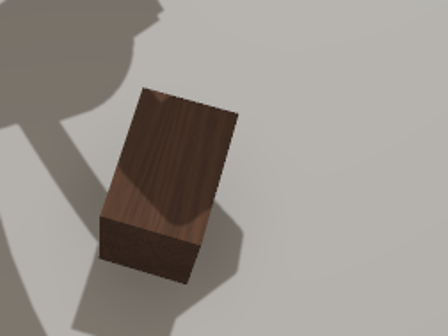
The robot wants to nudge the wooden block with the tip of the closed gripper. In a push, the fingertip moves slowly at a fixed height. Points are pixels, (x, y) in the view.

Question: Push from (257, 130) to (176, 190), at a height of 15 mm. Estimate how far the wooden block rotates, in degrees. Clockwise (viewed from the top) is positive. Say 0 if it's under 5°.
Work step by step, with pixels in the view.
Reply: In the view, it goes mostly left.
The center of mass is at (165, 189). Projected to the push's height, it's at (163, 200).
The push's line passes through the center of mass.
Pushing left, through the center of mass, slides it with almost no turn.
Answer: 0
